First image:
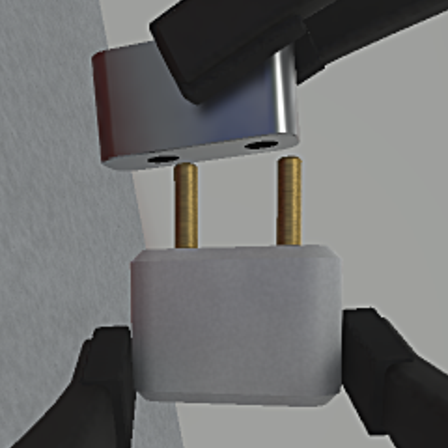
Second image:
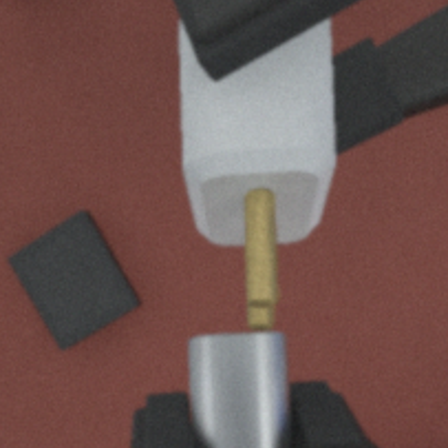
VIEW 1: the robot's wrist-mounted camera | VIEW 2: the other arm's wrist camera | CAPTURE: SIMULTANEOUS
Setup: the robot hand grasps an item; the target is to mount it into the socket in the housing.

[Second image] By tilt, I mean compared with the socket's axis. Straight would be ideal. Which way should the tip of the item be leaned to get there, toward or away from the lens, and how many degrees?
Away from the lens, 4°
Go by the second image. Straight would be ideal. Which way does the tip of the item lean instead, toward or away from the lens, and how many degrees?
Toward the lens, 4°
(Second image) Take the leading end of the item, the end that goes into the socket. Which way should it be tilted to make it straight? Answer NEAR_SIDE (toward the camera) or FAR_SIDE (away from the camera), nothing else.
FAR_SIDE
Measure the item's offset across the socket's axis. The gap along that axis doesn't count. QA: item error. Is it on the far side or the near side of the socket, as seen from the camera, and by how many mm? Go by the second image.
Near side, 5 mm
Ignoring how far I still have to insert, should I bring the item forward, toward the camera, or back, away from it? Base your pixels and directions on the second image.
I should bring it back.
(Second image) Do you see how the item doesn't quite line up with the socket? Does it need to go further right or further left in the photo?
It needs to go further left.
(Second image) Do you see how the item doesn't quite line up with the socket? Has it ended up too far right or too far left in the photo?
It's ended up too far right.
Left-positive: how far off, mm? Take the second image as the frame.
-4 mm
